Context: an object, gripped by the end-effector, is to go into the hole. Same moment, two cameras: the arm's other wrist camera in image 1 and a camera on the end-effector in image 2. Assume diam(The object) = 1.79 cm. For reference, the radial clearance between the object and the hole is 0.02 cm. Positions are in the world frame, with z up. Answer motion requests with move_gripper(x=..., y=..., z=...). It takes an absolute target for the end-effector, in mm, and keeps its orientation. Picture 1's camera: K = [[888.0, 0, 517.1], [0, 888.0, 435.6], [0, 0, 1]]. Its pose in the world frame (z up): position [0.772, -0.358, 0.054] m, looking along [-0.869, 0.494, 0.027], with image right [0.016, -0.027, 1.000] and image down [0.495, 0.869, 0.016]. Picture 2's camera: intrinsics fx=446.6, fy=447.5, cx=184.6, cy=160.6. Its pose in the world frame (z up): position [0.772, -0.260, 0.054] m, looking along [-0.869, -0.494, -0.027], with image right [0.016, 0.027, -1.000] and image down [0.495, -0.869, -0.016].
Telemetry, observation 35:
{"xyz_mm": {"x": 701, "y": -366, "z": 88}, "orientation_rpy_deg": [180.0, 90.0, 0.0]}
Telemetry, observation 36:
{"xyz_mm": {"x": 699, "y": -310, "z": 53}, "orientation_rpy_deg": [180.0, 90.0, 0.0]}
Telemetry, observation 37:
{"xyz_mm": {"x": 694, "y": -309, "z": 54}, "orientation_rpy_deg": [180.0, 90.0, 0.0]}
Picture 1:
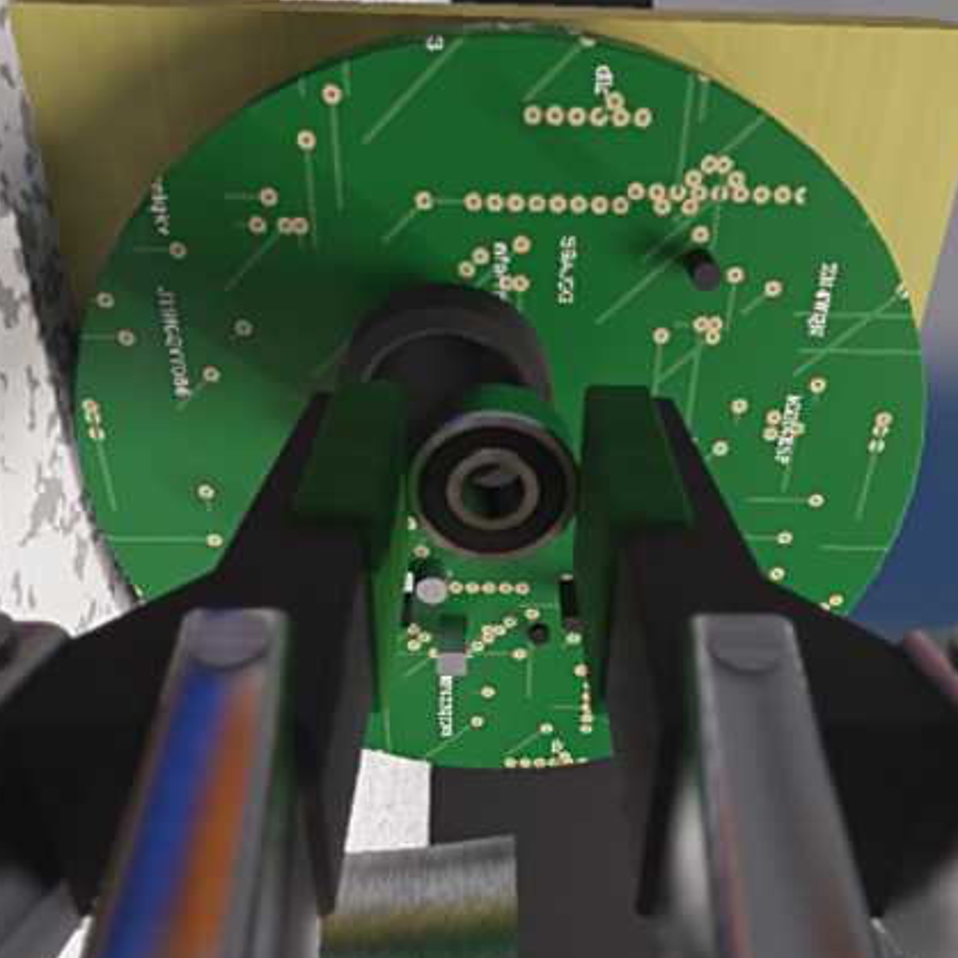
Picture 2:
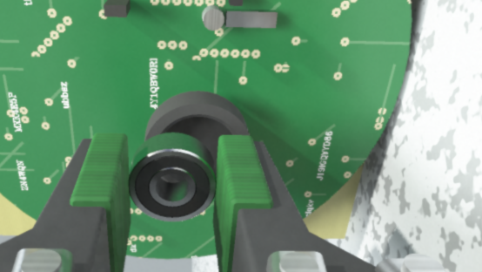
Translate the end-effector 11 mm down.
move_gripper(x=694, y=-309, z=43)
